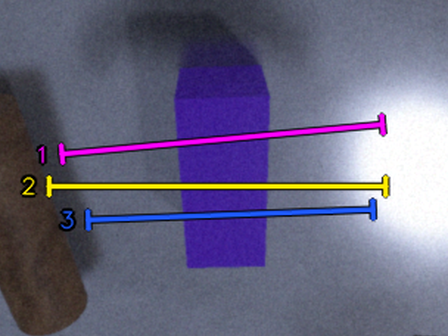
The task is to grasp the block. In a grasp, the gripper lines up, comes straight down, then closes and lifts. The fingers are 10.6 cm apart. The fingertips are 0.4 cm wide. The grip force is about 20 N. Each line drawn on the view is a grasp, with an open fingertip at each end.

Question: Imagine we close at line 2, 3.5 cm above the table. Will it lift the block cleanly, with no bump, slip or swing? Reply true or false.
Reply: false
